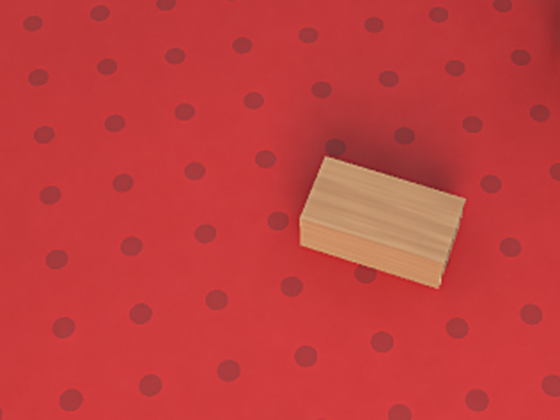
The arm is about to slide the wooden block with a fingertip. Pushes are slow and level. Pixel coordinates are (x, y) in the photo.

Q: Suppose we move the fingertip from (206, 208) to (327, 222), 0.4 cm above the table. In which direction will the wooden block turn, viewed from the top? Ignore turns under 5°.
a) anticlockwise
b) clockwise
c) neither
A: c
